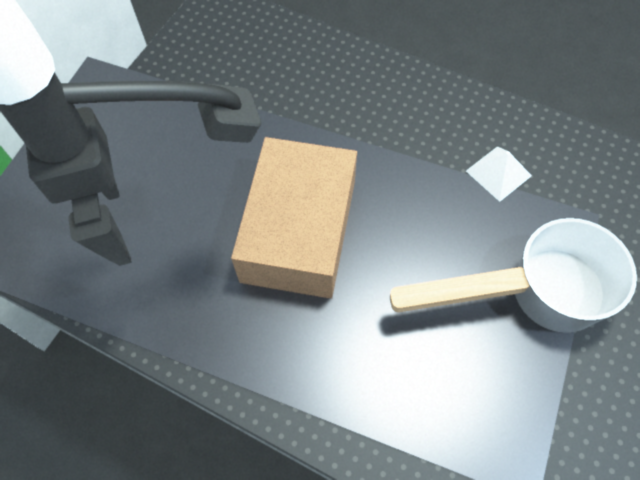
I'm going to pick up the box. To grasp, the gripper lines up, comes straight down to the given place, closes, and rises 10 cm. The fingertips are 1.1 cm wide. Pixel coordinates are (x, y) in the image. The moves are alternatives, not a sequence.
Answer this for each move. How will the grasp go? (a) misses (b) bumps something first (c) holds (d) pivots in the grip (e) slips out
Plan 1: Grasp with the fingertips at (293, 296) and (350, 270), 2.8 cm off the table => e
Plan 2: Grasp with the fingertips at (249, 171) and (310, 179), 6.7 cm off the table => a
